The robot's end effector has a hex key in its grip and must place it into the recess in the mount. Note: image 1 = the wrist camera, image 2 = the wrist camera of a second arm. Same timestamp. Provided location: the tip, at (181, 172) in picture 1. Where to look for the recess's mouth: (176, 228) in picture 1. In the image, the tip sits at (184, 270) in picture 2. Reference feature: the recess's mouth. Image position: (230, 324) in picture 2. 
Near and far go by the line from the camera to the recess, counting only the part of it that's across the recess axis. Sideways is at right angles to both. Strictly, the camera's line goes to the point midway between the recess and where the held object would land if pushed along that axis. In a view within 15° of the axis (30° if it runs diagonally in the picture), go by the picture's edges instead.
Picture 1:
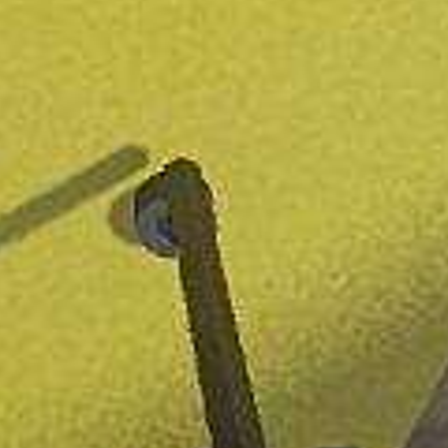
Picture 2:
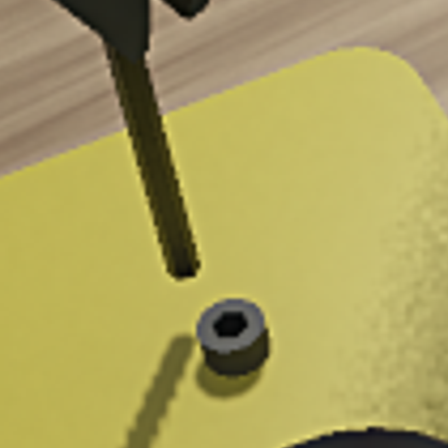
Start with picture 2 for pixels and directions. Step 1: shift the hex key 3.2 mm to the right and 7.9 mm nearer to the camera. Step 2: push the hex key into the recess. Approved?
No. Tilt the hex key's rear end 3 degrees nearer to the camera, pivoting on its tip. Twist it 19 degrees clockwise, as seen from its rear end. Then make that move, and slide it straight in.
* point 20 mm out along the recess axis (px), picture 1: (191, 363)
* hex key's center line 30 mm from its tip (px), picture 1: (224, 384)
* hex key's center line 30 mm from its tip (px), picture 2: (132, 81)
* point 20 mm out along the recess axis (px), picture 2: (196, 210)
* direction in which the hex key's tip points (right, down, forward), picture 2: [0.03, 0.70, 0.71]
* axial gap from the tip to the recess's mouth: 2.6 mm
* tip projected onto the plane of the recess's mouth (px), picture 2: (189, 285)
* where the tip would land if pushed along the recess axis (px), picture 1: (179, 157)
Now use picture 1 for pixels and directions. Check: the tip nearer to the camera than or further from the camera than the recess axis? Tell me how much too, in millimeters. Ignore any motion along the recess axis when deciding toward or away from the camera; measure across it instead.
nearer, 8.5 mm
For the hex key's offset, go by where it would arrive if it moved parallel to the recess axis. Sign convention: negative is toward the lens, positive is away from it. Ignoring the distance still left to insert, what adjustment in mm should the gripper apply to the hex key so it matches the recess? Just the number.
8.5
